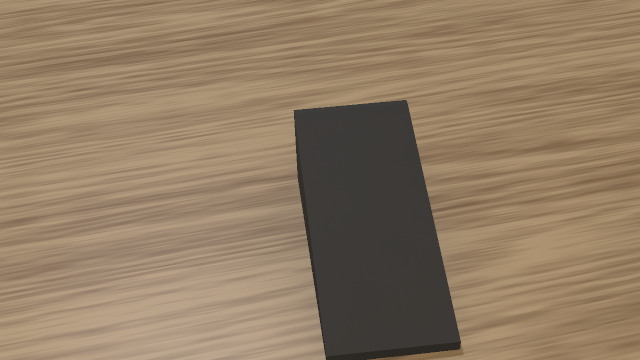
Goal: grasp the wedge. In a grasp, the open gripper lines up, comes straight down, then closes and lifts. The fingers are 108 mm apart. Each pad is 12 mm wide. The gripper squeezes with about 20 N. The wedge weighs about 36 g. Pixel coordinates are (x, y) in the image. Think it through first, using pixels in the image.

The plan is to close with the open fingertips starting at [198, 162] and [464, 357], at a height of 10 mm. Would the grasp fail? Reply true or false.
Way in: clear.
The fingers overlap it by 6 mm from their tips.
They meet a corner or a slope.
That's too steep for friction to hold.
Answer: true
